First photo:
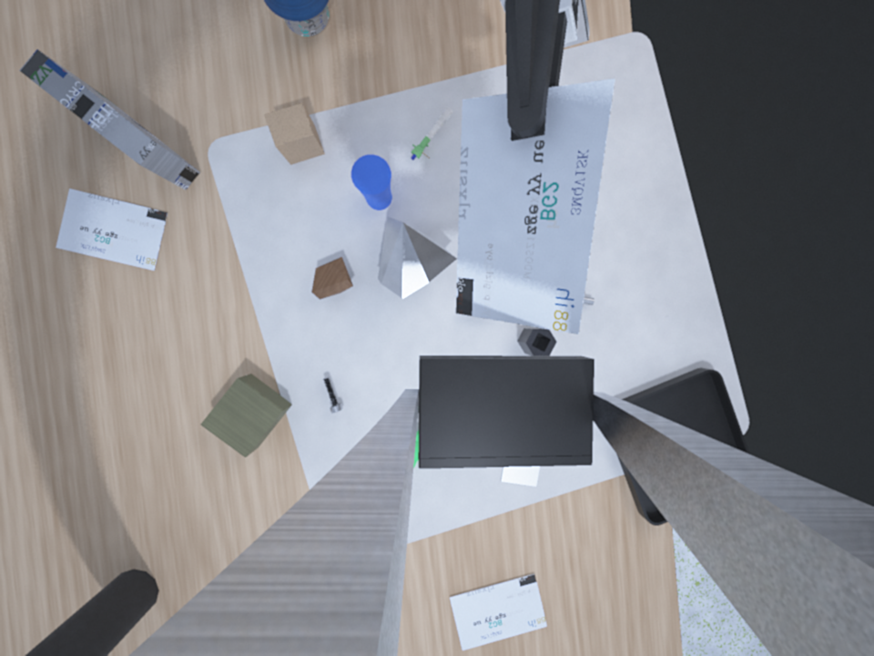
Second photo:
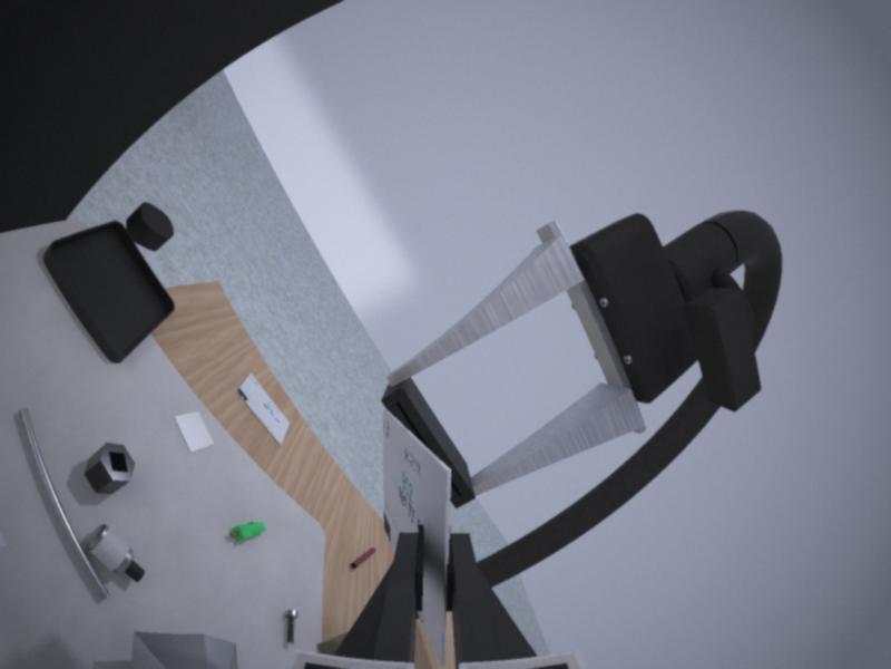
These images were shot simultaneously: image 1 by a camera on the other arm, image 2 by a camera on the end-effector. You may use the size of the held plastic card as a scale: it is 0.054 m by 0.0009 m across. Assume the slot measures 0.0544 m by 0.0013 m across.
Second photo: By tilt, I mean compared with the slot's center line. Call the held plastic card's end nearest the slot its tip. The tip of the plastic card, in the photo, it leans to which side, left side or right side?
left

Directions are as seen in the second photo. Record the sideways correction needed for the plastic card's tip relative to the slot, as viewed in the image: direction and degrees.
Right, 13°

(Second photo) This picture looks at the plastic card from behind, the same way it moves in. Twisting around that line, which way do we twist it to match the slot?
Counterclockwise.

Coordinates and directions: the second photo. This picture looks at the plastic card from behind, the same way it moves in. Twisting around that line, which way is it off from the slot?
Clockwise.

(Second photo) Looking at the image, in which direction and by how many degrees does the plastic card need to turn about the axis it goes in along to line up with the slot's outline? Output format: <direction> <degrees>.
counterclockwise 34

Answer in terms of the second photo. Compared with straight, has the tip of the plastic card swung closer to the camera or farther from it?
farther

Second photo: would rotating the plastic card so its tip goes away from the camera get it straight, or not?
no

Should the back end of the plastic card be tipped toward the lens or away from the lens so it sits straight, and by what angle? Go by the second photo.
Away from the lens, 10°

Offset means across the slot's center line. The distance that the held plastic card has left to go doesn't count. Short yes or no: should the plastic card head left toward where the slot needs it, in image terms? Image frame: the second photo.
No

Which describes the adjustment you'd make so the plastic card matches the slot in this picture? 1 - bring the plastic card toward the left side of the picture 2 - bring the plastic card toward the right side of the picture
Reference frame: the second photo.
2

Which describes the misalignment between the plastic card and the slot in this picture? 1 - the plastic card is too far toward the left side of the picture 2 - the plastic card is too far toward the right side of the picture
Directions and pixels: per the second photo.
1

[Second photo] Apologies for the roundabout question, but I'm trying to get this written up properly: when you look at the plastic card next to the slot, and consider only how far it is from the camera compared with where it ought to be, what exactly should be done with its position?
Move it closer to the camera

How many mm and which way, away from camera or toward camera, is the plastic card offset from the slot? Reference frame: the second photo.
5 mm away from the camera.
